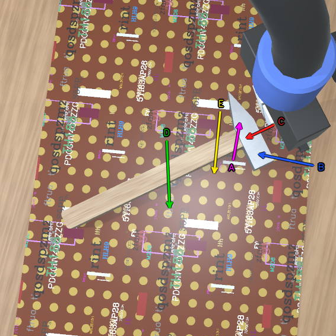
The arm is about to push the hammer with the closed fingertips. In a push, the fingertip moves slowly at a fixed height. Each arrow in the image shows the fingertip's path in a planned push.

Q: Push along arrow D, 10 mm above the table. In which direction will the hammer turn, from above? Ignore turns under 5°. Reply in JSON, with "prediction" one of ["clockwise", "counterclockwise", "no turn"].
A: {"prediction": "counterclockwise"}

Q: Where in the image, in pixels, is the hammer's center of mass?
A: (236, 142)

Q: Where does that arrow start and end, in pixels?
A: From (166, 141) to (169, 207)
